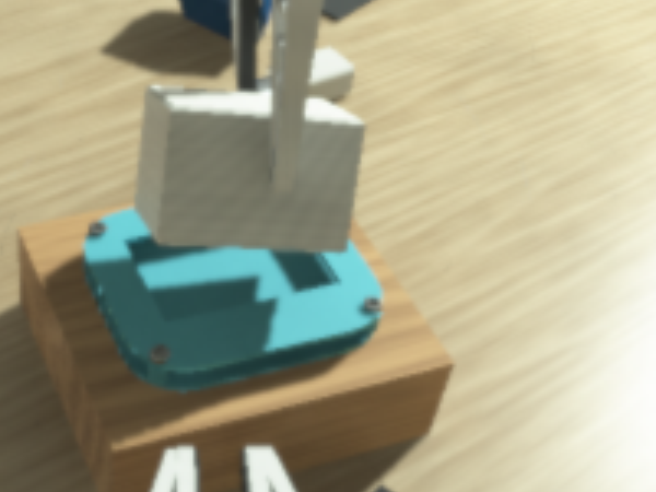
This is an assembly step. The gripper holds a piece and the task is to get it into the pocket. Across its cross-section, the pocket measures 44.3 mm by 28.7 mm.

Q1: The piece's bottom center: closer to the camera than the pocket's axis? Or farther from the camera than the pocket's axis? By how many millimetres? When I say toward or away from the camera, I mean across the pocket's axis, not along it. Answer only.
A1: 2.8 mm closer
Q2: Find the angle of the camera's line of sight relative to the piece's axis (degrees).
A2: 75.4
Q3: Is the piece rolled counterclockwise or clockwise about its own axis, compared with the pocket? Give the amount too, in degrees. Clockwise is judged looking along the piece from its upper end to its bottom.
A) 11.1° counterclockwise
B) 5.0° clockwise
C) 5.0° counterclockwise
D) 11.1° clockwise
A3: D
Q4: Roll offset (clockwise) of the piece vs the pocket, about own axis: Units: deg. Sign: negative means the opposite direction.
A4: 11.1
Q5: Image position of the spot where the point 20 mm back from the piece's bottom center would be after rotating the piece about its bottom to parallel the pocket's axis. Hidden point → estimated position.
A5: (246, 164)
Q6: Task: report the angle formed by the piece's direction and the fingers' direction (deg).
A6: 29.4
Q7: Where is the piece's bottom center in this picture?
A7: (237, 232)
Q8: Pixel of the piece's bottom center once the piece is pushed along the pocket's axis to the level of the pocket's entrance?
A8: (232, 268)
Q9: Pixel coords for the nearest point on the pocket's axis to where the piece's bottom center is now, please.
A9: (236, 224)
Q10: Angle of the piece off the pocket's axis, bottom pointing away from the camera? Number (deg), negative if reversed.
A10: -26.4
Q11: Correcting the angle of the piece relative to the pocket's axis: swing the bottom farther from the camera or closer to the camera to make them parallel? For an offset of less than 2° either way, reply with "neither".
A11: Farther
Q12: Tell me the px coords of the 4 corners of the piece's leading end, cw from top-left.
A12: (137, 213), (305, 222), (341, 253), (159, 244)
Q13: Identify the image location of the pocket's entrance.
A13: (231, 260)
